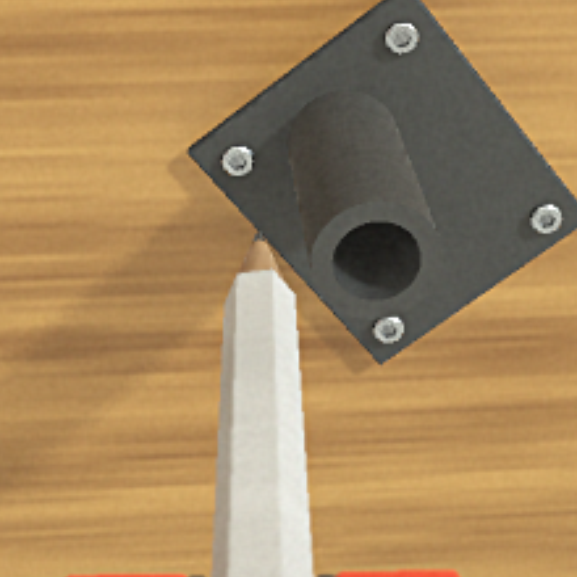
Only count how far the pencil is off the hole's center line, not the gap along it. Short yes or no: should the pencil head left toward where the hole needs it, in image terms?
No

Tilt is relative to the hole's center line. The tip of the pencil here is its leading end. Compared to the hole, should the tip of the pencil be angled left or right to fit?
Left.

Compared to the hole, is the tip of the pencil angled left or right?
Right.

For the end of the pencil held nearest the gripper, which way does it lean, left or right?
left

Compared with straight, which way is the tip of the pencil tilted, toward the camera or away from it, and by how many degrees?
Away from the camera, 5°

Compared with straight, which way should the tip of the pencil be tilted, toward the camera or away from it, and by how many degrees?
Toward the camera, 5°

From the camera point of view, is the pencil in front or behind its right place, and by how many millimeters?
In front, 7.2 mm

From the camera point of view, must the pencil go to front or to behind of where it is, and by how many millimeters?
To behind, 7.2 mm
